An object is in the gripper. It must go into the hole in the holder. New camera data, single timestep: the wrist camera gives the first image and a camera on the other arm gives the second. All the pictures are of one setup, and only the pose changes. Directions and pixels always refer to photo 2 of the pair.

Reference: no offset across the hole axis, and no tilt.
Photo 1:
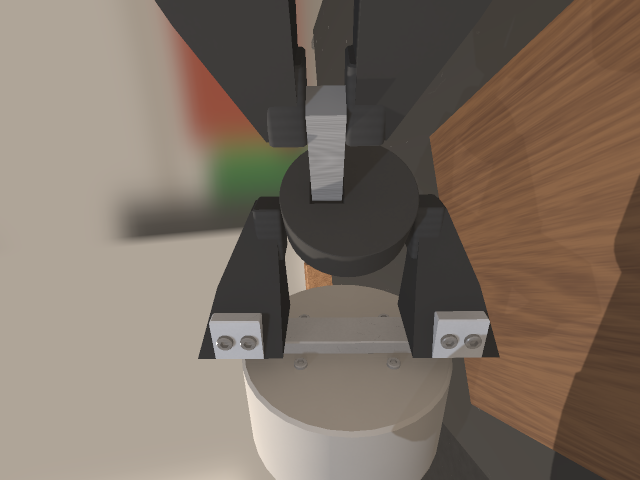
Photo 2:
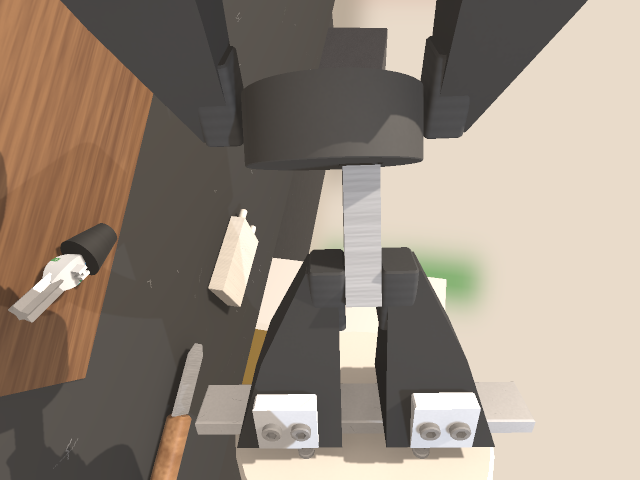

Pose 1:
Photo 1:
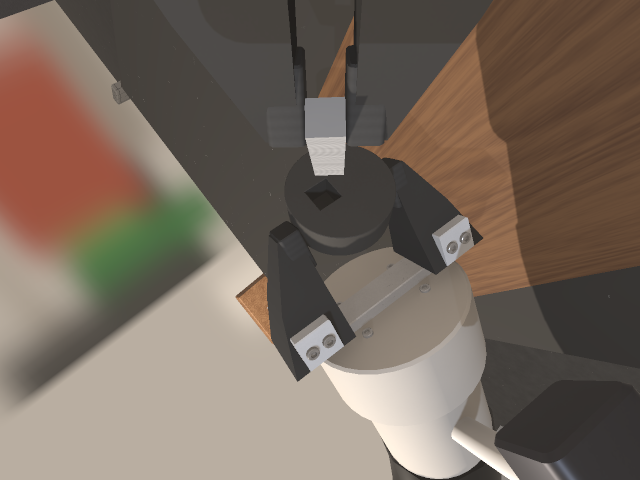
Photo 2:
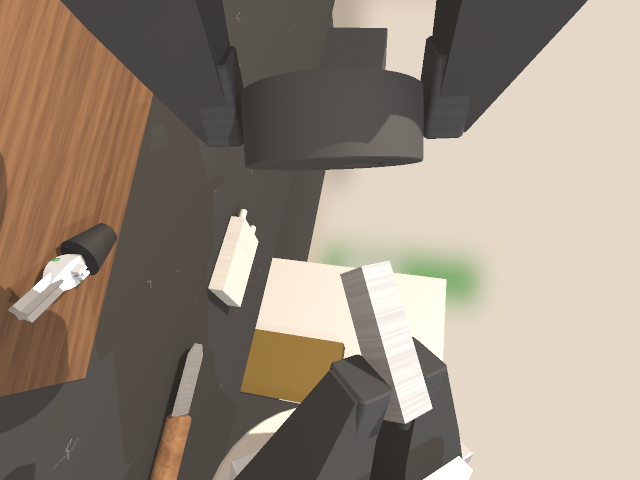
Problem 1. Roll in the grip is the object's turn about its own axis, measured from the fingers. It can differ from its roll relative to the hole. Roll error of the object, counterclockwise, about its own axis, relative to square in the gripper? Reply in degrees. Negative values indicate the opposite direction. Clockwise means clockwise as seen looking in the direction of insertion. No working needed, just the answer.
0
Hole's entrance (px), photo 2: (360, 164)
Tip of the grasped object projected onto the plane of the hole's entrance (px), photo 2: (362, 163)
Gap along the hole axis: 24.9 mm

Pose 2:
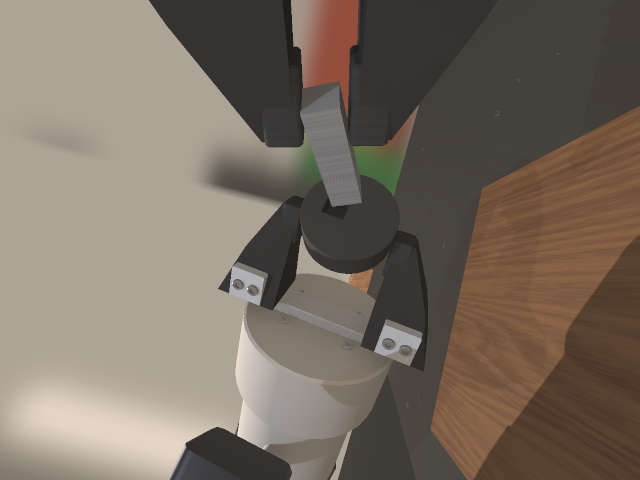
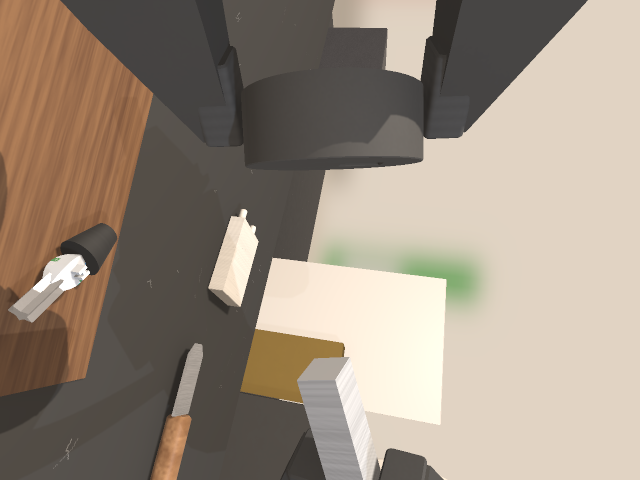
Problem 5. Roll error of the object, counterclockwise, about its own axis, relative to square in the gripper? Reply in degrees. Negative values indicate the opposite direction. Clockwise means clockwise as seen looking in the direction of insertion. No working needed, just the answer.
-1
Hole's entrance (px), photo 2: (360, 164)
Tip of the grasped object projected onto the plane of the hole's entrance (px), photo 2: (317, 160)
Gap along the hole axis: 43.4 mm
